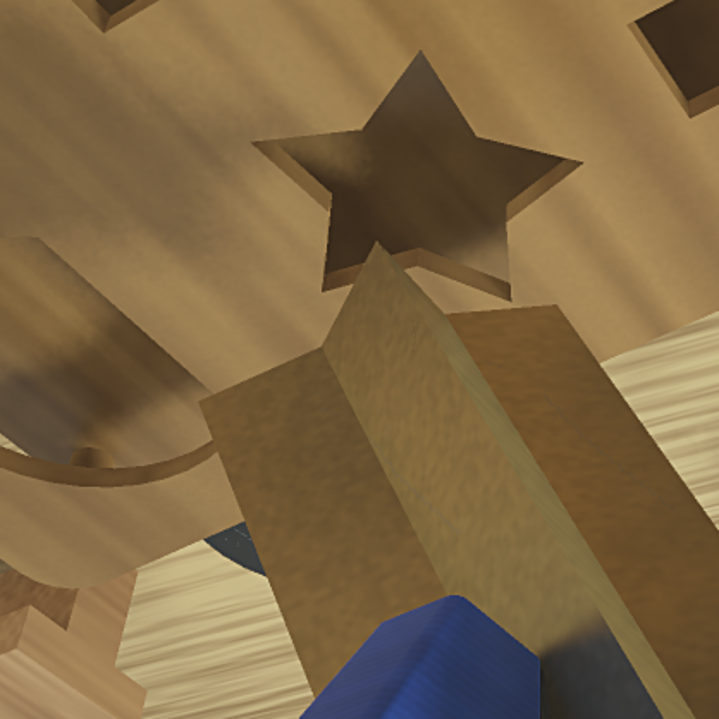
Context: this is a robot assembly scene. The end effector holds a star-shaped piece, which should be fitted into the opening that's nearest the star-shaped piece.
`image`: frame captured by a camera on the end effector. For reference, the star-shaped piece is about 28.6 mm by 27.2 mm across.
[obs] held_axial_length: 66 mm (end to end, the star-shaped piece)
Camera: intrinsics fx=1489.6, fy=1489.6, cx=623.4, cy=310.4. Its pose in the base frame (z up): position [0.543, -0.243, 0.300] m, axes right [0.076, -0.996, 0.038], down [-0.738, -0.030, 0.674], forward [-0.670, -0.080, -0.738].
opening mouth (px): (418, 195)
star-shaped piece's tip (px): (389, 396)
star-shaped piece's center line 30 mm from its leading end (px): (543, 681)
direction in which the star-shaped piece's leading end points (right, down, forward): [-0.44, -0.57, 0.69]
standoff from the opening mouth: 24.5 mm
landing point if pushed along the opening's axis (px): (410, 202)

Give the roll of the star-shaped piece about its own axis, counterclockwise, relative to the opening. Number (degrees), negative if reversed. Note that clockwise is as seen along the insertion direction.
3

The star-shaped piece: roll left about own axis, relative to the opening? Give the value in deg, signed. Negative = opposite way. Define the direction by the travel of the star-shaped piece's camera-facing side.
3

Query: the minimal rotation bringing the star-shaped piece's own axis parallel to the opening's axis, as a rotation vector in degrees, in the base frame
[-24, -4, 0]

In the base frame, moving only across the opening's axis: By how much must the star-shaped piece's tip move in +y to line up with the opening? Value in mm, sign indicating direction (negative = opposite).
-0.7

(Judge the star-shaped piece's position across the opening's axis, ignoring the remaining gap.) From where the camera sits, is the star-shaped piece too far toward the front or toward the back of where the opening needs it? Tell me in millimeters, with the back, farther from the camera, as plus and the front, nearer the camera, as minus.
+0.9 mm

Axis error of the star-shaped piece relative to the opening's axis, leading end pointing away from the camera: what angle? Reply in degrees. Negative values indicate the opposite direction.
7

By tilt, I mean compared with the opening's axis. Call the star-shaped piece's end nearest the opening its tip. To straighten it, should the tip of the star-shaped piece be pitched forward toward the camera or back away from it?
The tip should be pitched forward toward the camera.

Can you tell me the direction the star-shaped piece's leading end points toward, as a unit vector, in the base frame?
[-0.07, 0.40, -0.91]

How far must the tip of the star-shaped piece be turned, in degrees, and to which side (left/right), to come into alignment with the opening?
23 degrees, right
